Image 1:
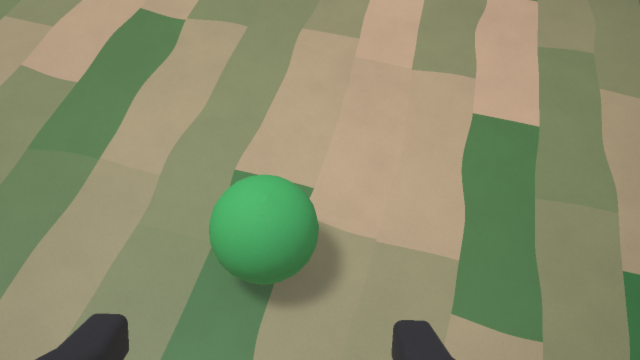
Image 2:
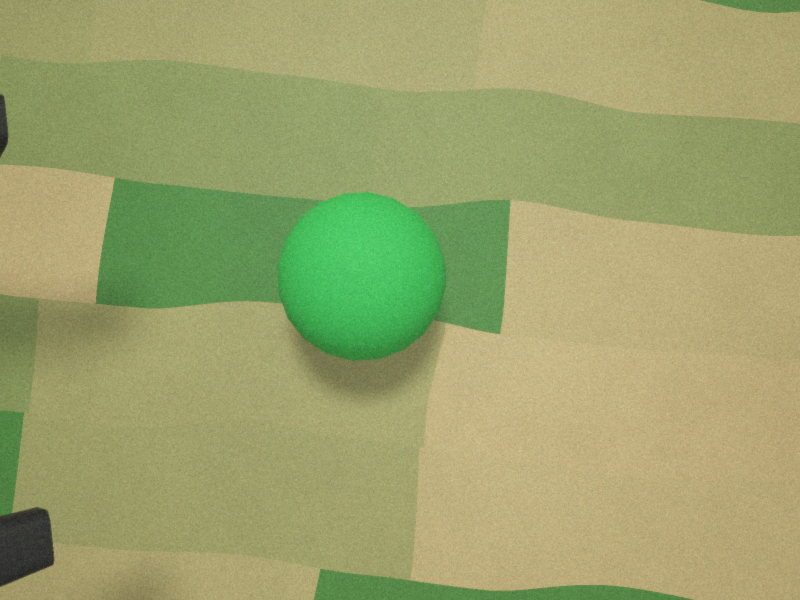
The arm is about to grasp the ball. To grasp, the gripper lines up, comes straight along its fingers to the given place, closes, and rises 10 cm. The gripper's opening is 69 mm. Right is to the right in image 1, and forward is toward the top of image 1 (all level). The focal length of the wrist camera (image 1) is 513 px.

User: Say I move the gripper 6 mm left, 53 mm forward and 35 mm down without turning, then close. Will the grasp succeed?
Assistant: No
